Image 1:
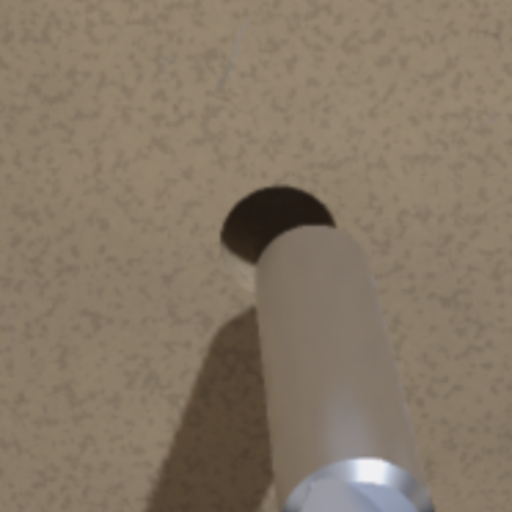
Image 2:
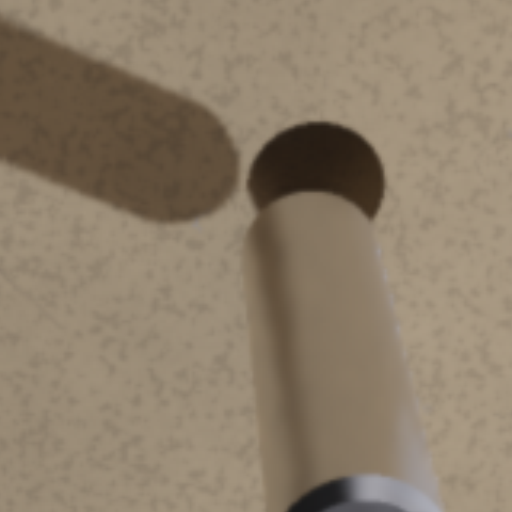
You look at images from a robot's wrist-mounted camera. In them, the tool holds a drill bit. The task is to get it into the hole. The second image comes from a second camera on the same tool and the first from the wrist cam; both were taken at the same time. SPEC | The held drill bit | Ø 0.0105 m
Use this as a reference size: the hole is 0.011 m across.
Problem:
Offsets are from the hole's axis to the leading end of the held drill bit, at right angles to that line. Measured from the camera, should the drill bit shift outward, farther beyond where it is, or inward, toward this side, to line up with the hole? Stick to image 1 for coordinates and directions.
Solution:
Inward
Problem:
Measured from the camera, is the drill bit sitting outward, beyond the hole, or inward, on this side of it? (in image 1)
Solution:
Outward
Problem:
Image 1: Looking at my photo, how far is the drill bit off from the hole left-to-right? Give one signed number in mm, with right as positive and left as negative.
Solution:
+2.6 mm
